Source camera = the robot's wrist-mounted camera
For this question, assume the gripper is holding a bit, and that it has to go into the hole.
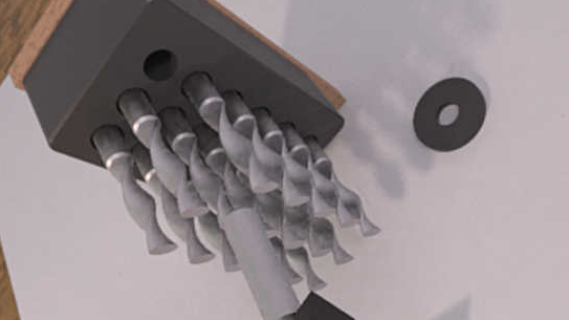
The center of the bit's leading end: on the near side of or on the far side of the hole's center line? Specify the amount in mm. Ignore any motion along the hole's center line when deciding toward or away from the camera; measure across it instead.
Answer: 10 mm to the near side

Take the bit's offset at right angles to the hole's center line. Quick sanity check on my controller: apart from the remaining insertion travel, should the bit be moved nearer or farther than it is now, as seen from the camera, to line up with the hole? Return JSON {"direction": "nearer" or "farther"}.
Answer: {"direction": "farther"}

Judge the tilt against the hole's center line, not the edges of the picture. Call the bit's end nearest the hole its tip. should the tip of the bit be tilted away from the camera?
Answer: yes

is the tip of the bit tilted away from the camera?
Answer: no
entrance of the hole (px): [160, 65]
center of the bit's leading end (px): [238, 217]
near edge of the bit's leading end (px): [233, 210]
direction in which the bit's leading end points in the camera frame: [-0.41, -0.79, 0.46]

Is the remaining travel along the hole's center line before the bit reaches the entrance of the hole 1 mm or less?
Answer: no
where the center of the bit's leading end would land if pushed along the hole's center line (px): [136, 51]
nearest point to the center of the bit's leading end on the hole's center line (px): [263, 227]
